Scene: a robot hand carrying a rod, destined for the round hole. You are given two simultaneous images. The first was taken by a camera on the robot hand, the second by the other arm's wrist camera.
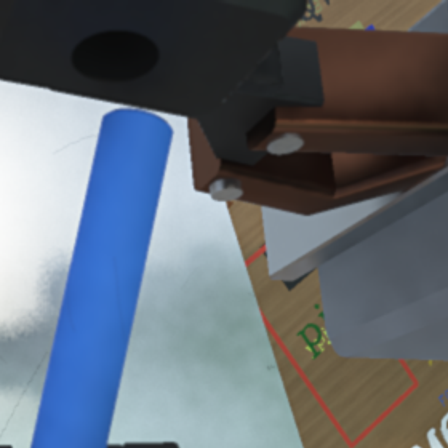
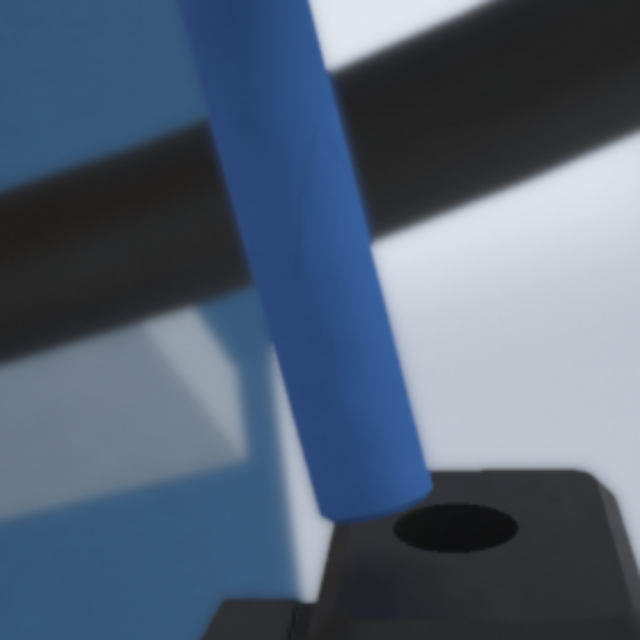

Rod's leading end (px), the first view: (138, 121)
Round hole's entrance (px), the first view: (115, 57)
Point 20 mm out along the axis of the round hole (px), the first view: (119, 247)
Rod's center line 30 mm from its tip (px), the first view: (78, 401)
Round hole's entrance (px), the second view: (455, 527)
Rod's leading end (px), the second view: (377, 507)
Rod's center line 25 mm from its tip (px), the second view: (273, 113)
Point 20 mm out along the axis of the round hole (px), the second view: (452, 236)
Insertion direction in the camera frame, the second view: [0.00, 0.92, 0.40]
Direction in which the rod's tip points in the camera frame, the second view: [0.23, 0.94, 0.24]
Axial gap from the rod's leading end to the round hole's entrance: 3.4 mm
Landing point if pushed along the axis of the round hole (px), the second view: (379, 555)
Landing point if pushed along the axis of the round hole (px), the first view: (137, 92)
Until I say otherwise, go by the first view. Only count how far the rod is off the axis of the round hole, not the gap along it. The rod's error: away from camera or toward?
Away from the camera.
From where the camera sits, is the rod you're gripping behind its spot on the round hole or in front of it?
Behind
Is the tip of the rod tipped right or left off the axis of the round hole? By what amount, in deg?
Right, 13 deg
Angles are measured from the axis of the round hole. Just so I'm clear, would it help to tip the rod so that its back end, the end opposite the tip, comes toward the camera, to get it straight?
Yes
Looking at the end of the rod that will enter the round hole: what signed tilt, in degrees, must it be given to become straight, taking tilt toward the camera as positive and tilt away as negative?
-9°
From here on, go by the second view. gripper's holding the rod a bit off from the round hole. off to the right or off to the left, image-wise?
to the left
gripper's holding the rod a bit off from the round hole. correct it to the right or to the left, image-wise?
to the right
